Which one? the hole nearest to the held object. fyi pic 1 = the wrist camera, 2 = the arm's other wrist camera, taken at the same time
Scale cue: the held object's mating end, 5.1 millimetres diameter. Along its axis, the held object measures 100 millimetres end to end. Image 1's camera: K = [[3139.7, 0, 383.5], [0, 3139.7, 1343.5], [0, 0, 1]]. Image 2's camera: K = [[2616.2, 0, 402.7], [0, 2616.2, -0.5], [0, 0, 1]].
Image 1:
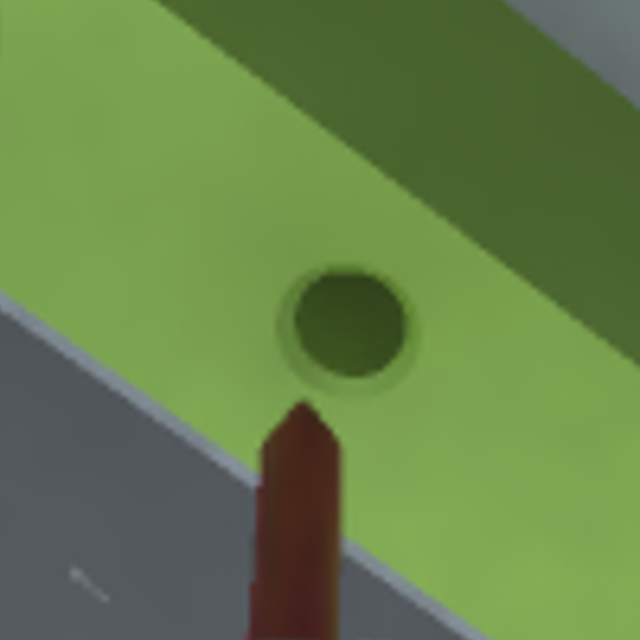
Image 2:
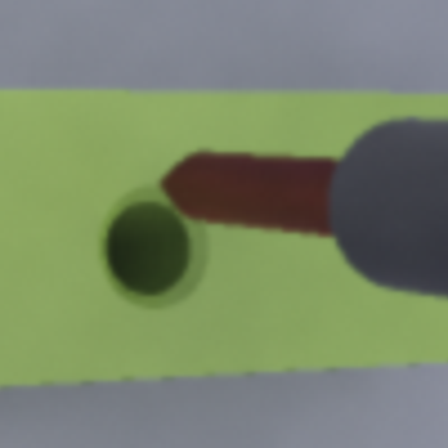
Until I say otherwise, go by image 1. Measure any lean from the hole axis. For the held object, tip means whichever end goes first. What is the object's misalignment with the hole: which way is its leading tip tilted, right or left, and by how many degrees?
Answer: Left, 6.7 degrees

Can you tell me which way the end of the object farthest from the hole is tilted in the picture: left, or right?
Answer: Right

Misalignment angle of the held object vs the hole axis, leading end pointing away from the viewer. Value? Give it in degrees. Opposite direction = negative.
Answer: 5.1

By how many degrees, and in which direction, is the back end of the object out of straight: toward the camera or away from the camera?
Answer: 5.1°, toward the camera

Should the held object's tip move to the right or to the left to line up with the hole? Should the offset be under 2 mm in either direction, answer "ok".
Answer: ok

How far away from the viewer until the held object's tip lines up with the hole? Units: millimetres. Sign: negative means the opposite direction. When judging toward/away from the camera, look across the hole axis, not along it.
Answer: -4

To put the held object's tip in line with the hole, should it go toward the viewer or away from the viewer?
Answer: Toward

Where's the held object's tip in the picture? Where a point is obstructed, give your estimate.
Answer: x=303, y=404

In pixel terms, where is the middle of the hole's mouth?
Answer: x=348, y=332

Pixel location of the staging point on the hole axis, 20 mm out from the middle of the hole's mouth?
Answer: x=297, y=491

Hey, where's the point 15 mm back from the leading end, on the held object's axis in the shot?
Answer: x=299, y=514

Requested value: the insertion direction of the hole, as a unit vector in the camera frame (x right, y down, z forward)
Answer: [0.14, -0.69, 0.71]

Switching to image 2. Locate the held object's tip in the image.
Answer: x=163, y=182

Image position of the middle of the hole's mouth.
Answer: x=154, y=247

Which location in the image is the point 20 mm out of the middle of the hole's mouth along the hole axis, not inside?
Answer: x=284, y=227

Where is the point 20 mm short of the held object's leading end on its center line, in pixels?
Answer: x=273, y=192

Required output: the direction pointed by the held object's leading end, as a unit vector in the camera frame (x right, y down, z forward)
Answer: [-0.45, 0.03, 0.89]

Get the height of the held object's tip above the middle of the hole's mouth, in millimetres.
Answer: 2

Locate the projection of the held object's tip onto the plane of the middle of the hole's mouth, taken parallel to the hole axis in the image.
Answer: x=149, y=185

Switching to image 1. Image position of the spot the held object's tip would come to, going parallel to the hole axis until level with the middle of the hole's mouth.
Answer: x=309, y=387
